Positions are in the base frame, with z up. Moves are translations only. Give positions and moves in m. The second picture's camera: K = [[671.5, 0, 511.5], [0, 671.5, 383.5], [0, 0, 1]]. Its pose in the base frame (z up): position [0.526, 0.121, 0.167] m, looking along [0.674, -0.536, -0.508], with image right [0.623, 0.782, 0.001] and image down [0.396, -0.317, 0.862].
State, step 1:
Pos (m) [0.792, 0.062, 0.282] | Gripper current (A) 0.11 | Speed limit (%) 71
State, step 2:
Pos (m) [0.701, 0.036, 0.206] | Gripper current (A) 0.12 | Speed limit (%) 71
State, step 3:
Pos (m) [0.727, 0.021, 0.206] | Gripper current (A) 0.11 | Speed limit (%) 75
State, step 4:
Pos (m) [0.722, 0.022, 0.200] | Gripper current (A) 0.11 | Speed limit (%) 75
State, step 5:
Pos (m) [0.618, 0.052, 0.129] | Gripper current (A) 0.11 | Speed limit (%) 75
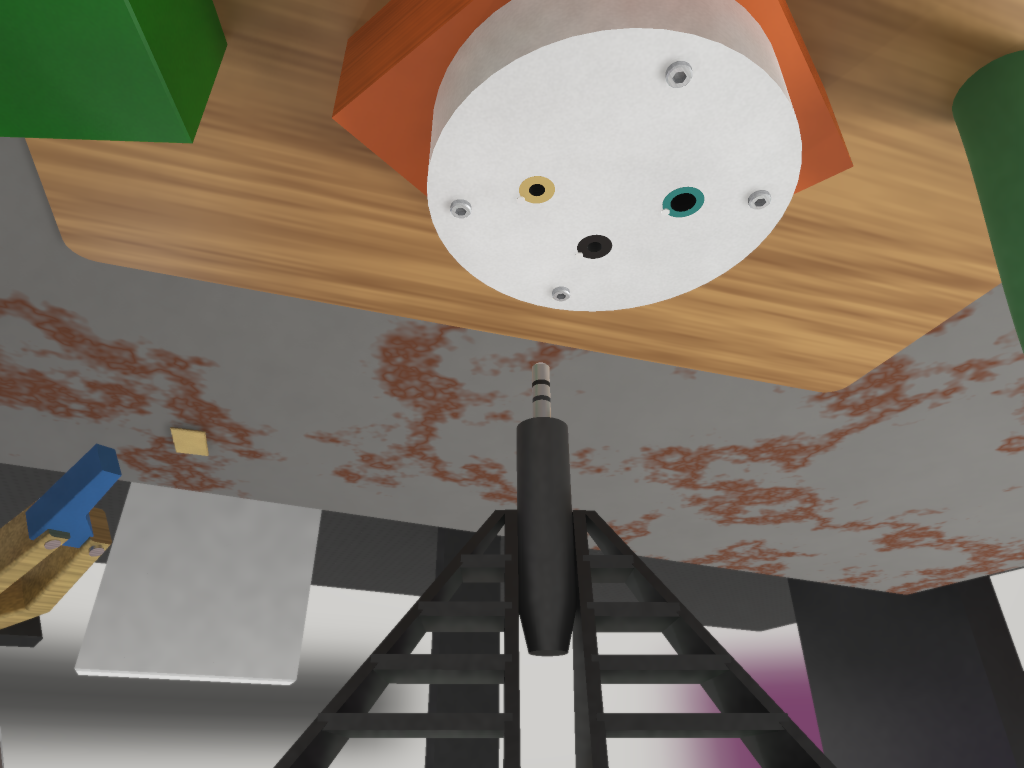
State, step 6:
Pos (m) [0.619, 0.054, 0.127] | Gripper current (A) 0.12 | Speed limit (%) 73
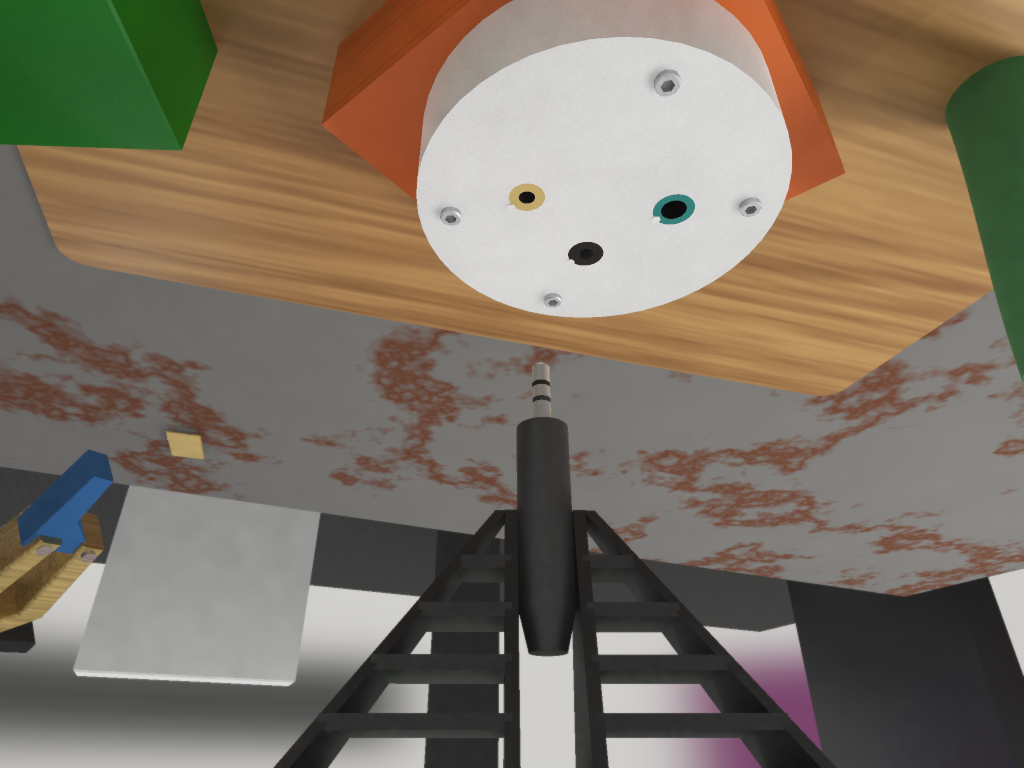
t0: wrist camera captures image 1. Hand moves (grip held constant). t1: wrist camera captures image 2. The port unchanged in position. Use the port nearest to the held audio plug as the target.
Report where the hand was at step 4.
[0.722, 0.022, 0.200]
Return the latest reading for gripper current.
0.12 A
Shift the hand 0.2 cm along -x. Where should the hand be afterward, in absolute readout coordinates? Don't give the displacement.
[0.617, 0.054, 0.127]
